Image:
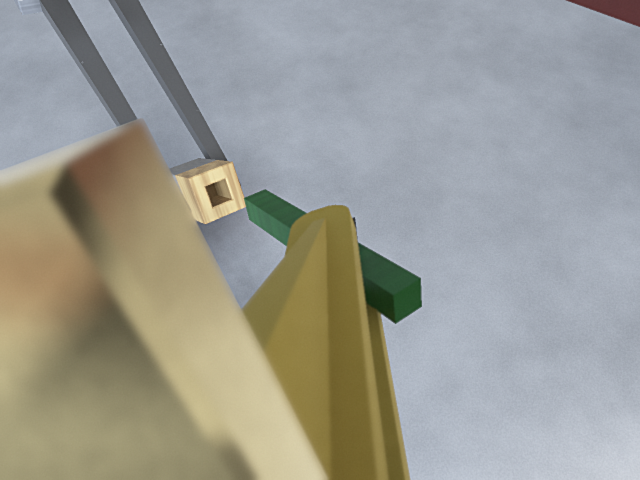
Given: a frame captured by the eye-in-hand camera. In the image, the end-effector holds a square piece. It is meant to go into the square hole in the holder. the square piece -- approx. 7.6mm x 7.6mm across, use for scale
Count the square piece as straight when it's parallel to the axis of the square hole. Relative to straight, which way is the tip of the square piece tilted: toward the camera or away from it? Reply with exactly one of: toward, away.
toward

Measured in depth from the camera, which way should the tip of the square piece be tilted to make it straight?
Away from the camera

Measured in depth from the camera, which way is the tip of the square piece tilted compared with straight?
Toward the camera

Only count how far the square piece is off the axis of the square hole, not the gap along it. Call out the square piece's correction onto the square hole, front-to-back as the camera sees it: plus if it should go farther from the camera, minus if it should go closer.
-2.3 mm

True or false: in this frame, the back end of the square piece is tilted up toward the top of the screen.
False

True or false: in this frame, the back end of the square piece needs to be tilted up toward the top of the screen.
True

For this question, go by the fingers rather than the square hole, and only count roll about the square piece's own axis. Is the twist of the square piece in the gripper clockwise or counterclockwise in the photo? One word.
clockwise
